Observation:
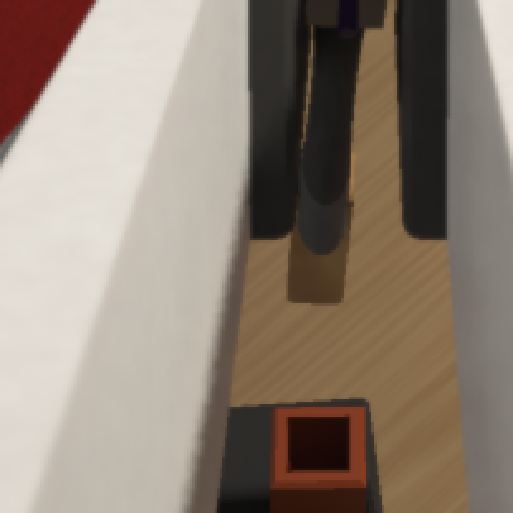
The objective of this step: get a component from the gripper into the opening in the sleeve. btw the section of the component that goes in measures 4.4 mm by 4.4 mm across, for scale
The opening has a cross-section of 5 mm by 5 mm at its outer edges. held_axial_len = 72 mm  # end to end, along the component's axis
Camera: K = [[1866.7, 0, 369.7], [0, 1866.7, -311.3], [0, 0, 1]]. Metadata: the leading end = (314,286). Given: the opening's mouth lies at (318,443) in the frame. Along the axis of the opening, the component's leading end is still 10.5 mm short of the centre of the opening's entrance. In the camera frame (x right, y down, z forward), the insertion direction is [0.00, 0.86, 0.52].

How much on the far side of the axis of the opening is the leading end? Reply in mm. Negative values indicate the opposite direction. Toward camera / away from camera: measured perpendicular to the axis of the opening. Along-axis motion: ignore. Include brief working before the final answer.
Leading end at (314,286), opening at (318,443)
Gap along the axis ≈ 10.5 mm
Pushed straight in, it lands at (316,374)
Its miss has a component of 68.8 px farther from the camera
Scale that way ≈ 10.56 px/mm
Offset = 68.8 / 10.56 = 6.5 mm
So: 6.5
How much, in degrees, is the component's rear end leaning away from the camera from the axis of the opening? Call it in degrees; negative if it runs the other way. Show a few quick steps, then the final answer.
Leading end at (314,286)
20 mm back along its center line: (330,118)
If it were straight, that would be at (310,97)
The difference has a component of 19.7 px closer to the camera
At about 9.74 px/mm, that's 19.7 / 9.74 = 2.0 mm
Its rear end leans asin(2.0 / 20) = 6° that way, so its leading end points farther from the camera
So: -6
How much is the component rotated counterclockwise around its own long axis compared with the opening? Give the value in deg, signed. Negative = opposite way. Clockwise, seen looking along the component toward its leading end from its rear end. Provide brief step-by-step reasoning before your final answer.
Across its leading end, its midline runs from (293,285) to (335,287)
Matched to the opening, that would run from (293,285) to (335,286)
So it's rolled about 1° clockwise
So: -1
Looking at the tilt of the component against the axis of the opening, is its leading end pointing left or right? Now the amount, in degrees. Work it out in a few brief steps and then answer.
Leading end at (314,286)
20 mm back along its center line: (330,118)
If it were straight, that would be at (310,97)
The difference has a component of 19.7 px right
At about 13.75 px/mm, that's 19.7 / 13.75 = 1.4 mm
Its rear end leans asin(1.4 / 20) = 4° that way, so its leading end points left
So: 4° left
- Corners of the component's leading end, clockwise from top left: (294,267), (335,269), (334,305), (292,303)
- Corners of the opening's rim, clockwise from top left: (287,417), (349,416), (350,470), (286,472)
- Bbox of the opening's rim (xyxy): [286, 416, 350, 472]
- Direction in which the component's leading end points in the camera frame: [-0.08, 0.80, 0.60]
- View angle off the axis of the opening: 37°
